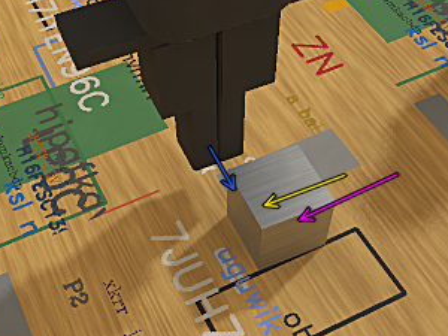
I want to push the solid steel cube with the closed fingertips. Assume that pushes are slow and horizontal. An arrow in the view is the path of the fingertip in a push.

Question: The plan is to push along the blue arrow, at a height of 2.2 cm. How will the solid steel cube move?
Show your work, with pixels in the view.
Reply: The push goes from (209, 147) to (233, 189).
In the view, it goes mostly down.
The center of mass is at (277, 208). Projected to the push's height, it's at (278, 198).
The push's line passes left of the center of mass.
Pushing down, left of the center of mass, turns it counterclockwise.
Answer: It slides, and turns counterclockwise by about 15° (seen from above).
